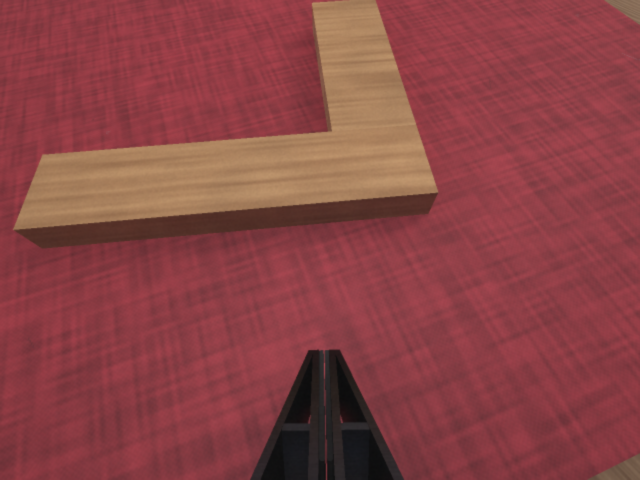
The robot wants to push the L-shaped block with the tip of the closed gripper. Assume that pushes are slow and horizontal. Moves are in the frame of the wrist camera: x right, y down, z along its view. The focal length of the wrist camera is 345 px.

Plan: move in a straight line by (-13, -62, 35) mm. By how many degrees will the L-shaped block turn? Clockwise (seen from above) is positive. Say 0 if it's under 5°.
0

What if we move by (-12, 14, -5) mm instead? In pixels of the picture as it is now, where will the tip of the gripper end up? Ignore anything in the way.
(274, 439)

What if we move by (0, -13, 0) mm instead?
(324, 322)

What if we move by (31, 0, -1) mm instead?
(451, 374)
